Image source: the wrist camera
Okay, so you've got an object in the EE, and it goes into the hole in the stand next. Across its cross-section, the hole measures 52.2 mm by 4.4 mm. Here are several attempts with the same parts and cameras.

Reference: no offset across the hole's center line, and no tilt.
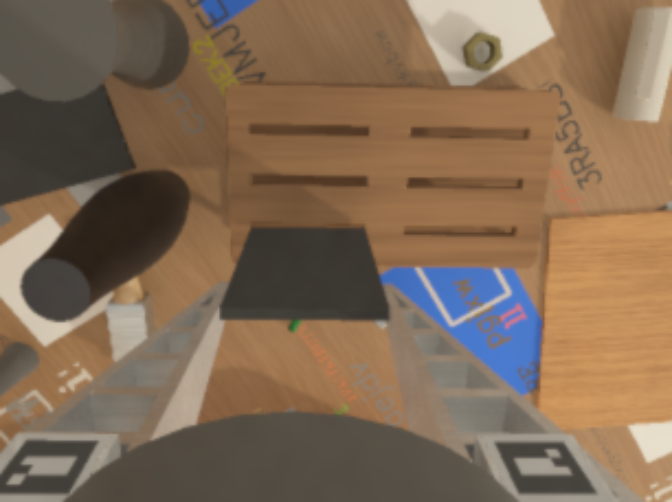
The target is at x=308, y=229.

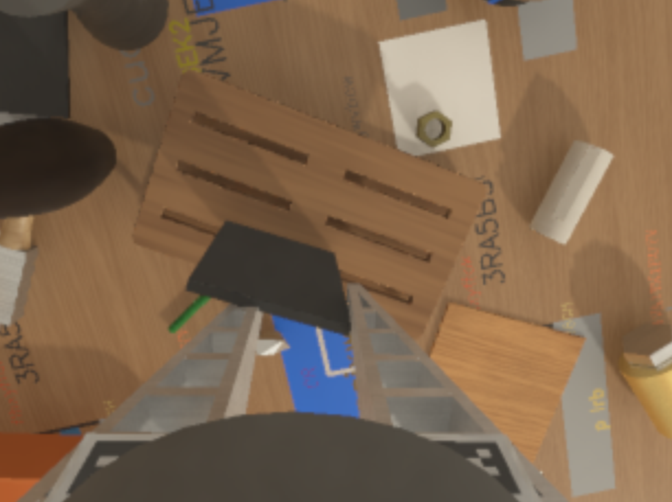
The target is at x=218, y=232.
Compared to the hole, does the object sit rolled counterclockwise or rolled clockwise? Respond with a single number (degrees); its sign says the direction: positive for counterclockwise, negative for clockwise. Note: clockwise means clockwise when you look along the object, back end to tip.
3
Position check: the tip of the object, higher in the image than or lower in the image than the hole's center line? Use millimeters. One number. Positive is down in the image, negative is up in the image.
3.6
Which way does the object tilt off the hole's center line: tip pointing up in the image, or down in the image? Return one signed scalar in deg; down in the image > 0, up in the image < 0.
0
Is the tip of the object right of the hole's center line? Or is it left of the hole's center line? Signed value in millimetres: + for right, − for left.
27.8
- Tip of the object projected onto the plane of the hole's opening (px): x=279, y=239
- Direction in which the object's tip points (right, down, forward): [-0.05, -0.24, 0.97]
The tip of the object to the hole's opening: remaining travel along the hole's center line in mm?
Can't tell exactly from this far: about 0 to 9 mm. A closer look would settle it.

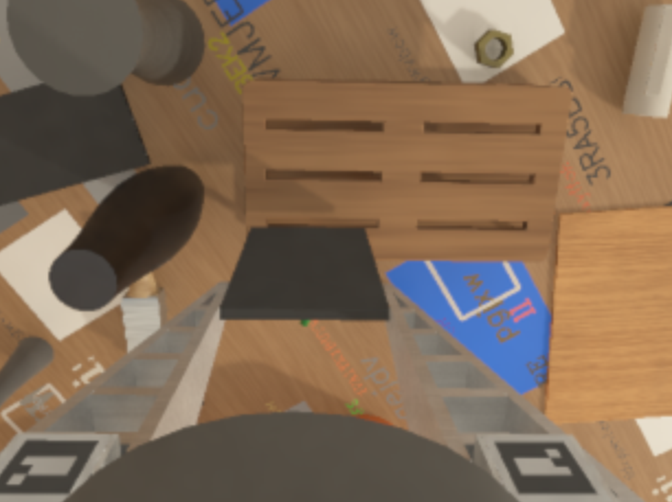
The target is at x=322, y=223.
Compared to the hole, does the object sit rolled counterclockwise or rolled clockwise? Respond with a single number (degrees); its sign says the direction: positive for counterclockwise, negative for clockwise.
0
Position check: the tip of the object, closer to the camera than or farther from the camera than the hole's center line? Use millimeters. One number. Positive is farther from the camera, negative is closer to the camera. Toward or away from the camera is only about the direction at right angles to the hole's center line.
1.5
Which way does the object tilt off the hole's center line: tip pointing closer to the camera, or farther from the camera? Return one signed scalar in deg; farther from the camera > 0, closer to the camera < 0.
0
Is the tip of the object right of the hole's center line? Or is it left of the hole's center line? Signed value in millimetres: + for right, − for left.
-6.7
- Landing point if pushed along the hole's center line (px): x=308, y=226
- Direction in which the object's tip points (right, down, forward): [-0.02, -0.31, 0.95]
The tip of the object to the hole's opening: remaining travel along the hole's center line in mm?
Can't tell exactly from this far: about 0 to 15 mm. A closer look would settle it.

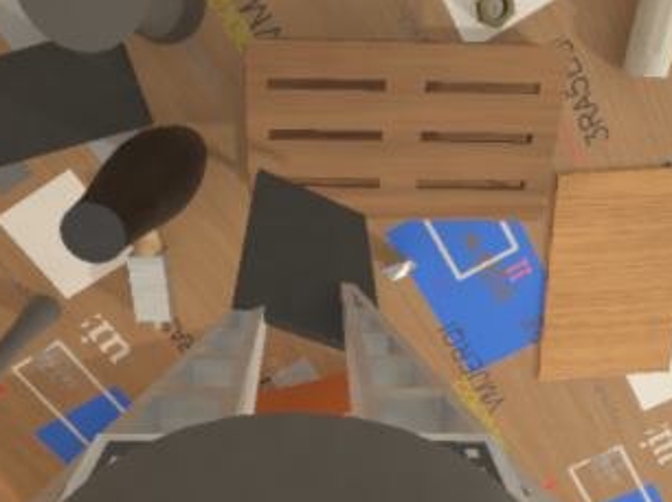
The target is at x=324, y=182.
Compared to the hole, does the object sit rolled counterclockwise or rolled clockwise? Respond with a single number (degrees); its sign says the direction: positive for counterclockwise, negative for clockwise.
-26
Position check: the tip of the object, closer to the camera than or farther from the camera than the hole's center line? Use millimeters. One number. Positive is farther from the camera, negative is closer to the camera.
-0.2
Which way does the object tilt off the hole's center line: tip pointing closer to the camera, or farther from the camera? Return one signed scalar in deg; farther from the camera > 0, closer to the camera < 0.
-13
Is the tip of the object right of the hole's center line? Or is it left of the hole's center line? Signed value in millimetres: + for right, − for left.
-5.5
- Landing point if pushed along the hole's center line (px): x=312, y=182
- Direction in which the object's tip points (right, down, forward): [-0.02, -0.57, 0.82]
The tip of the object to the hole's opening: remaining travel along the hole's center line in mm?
Can't tell exactly from this far: about 2 to 29 mm. A closer look would settle it.

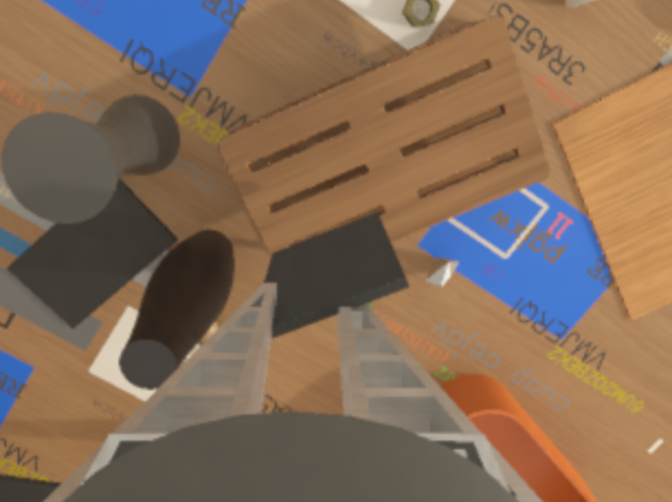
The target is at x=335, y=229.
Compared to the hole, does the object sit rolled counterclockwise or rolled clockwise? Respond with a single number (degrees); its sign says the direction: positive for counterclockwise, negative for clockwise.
-1
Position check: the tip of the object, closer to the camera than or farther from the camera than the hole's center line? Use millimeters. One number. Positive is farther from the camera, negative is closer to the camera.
-5.0
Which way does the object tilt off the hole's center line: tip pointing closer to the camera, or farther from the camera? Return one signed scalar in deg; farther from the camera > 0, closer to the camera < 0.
2
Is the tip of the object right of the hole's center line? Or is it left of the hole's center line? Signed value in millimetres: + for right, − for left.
-4.8
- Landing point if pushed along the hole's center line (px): x=325, y=220
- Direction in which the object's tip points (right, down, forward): [-0.01, -0.28, 0.96]
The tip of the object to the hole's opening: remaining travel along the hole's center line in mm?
Can't tell exactly from this far: about 5 to 34 mm. A closer look would settle it.

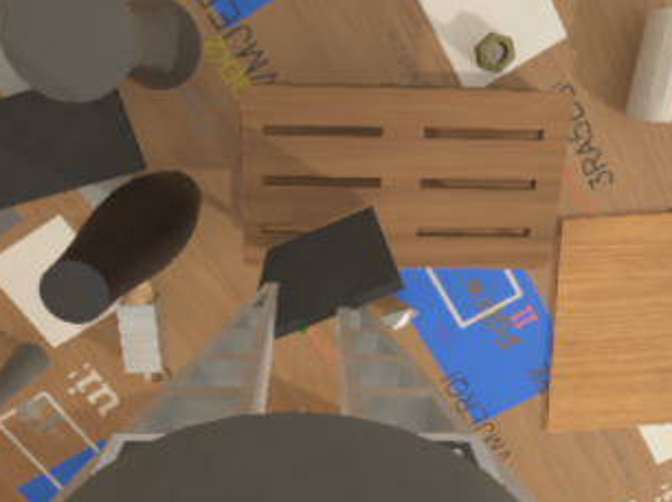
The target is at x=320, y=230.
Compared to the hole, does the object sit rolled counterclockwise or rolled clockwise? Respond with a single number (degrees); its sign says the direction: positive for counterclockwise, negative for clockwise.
24
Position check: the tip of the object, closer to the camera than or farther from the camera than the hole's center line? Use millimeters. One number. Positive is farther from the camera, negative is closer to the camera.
-0.2
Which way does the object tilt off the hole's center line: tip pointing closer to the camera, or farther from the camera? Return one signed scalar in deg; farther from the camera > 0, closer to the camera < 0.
0
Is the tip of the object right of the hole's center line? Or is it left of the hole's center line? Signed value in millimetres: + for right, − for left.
-0.1
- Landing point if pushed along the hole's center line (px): x=320, y=229
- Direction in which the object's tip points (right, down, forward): [-0.02, -0.31, 0.95]
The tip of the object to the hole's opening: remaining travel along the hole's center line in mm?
Can't tell exactly from this far: about 0 to 10 mm. A closer look would settle it.

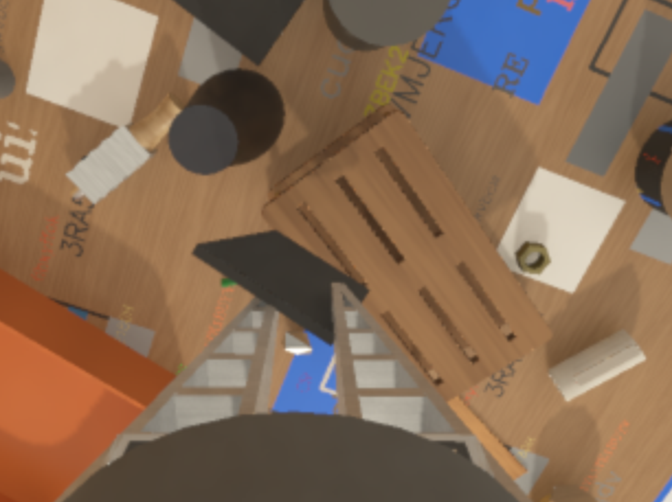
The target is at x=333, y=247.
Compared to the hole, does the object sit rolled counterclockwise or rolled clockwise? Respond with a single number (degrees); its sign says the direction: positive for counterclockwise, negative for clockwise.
23
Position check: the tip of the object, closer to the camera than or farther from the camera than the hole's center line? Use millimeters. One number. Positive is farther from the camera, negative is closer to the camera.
1.5
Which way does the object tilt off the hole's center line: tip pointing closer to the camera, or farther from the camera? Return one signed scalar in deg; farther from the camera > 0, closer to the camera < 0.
15
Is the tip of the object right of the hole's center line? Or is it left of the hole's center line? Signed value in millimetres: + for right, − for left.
-6.0
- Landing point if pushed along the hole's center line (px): x=320, y=250
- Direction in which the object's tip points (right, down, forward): [0.19, -0.07, 0.98]
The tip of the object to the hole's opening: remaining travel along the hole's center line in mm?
Can't tell exactly from this far: about 0 to 25 mm. A closer look would settle it.

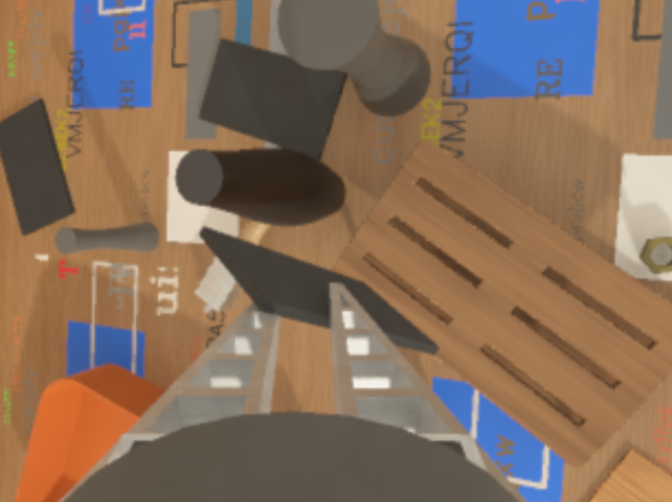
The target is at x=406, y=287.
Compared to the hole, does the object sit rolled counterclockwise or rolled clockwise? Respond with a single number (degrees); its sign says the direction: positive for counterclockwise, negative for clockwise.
6
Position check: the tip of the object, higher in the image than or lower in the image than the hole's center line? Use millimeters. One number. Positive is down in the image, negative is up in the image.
8.1
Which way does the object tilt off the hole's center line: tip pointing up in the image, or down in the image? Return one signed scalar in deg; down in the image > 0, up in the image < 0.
18
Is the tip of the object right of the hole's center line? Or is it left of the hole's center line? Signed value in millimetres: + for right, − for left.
4.1
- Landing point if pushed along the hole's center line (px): x=414, y=304
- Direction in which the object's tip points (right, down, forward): [0.70, 0.28, 0.66]
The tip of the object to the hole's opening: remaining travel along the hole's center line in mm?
Can't tell exactly when looking along the axis: about 14 to 42 mm. A look from the side would settle it.
